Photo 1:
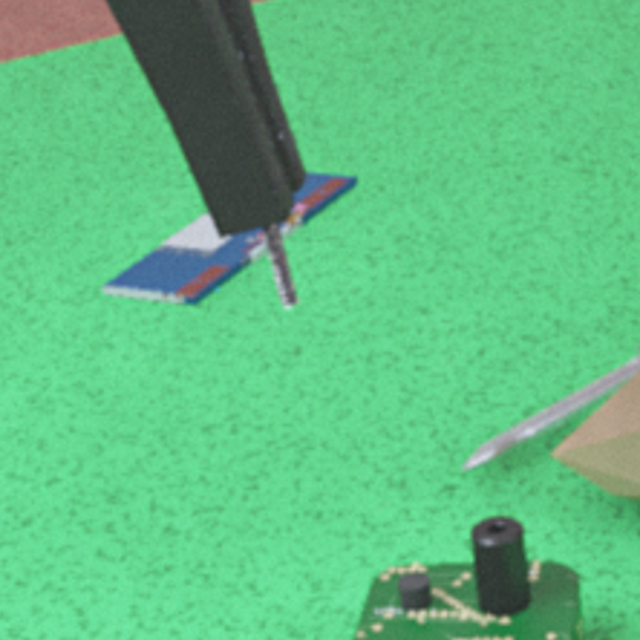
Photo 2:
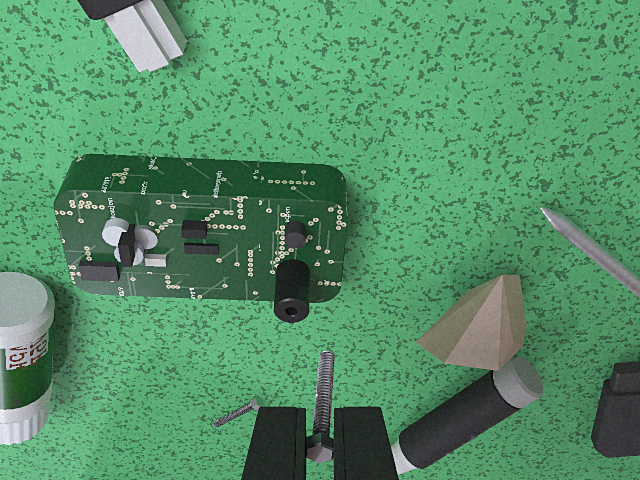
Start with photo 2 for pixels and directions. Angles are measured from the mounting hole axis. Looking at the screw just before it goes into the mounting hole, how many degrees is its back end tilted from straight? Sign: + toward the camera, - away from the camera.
+4.8°
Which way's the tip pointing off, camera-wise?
Away from the camera.
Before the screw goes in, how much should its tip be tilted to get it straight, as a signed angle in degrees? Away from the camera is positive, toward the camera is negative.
-4.8°
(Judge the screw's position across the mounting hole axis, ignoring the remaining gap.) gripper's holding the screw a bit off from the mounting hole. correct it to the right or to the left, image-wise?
to the left
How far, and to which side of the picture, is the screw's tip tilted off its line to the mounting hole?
3.8° to the right
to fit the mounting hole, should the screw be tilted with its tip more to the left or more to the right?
left
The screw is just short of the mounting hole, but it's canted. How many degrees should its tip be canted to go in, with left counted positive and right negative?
+3.8°
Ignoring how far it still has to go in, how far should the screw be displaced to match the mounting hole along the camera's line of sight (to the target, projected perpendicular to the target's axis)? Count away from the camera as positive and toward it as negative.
+31 mm
